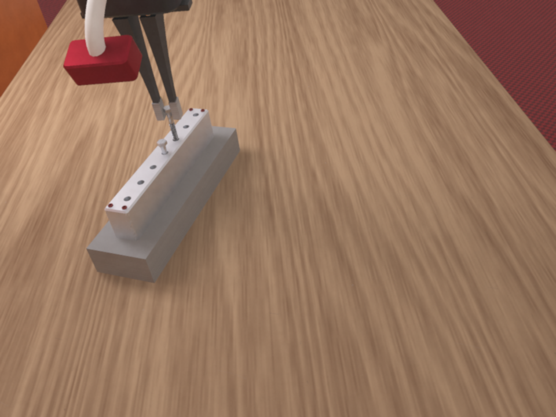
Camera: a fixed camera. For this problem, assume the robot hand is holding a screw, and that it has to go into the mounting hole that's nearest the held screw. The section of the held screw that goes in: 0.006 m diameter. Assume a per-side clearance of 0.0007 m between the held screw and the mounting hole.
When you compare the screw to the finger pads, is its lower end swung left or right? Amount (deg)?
0°

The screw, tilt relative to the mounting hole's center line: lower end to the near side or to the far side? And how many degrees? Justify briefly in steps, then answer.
If it were straight, the screw would be seen about 59° from end-on
It's seen about 59° from end-on
Its top leans 59 - 59 = 0°
Answer: 0°

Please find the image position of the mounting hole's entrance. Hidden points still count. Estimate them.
(175, 139)

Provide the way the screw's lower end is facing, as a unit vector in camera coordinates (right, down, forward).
[0.11, 0.76, 0.64]

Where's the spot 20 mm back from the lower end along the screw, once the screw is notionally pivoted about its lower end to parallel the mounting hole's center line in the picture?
(171, 123)

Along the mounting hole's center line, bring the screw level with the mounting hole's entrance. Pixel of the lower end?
(175, 139)
